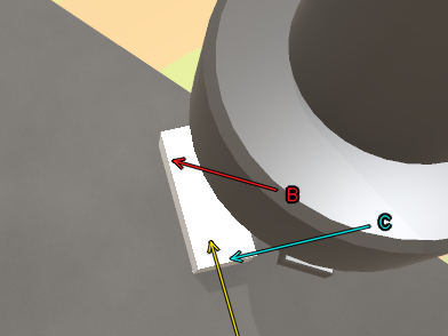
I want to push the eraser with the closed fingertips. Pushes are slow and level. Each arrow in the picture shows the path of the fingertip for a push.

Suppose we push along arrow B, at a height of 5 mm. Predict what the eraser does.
It slides, and turns counterclockwise by about 40° (seen from above).

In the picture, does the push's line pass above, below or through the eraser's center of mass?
Above it

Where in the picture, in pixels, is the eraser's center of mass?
(204, 196)

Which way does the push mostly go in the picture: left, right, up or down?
left
